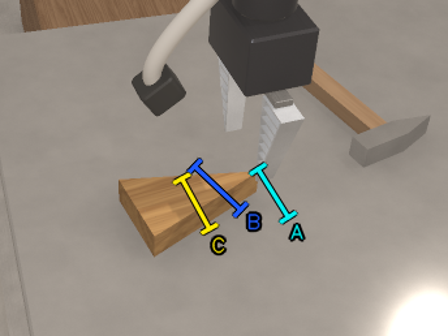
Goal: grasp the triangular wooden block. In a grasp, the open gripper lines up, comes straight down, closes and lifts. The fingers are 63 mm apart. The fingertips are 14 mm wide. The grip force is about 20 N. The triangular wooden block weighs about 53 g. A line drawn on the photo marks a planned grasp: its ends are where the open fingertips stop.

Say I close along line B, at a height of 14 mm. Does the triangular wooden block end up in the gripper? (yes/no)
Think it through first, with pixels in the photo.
Open fingertips: (194, 166) and (240, 209)
Way in: clear.
The fingers overlap it by 9 mm from their tips.
Width at the pads: 27 mm
Once gripped, the pads press on it about 20° from head-on.
Weight: about 53 g
Center of mass: (177, 205), 37 mm horizontally from the middle of where it's gripped
The pads can hold that.
Answer: yes
